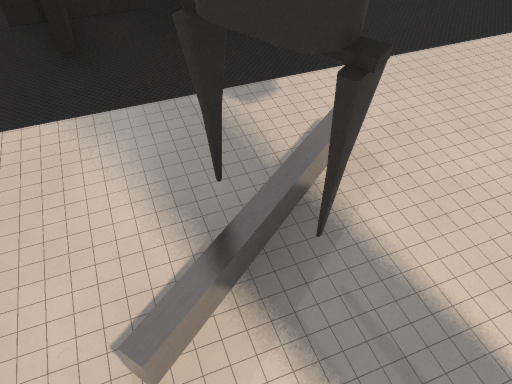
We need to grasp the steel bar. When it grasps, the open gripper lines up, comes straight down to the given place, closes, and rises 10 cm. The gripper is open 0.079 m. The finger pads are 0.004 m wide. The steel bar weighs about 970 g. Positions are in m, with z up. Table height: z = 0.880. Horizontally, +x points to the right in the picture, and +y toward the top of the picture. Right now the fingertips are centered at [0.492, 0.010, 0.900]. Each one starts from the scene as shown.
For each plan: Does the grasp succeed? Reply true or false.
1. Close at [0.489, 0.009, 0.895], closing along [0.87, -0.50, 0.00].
true
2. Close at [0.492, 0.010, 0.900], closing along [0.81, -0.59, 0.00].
true
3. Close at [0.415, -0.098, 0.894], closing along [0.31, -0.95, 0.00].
false
